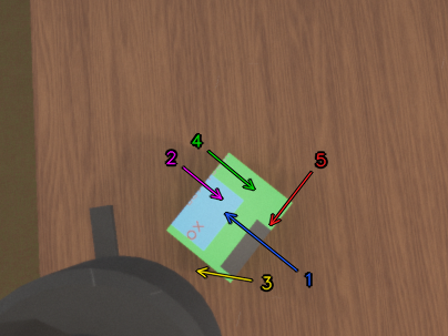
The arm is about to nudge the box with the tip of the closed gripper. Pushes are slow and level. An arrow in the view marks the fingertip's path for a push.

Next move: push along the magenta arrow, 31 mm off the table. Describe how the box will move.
It slides, and turns clockwise by about 10° (seen from above).
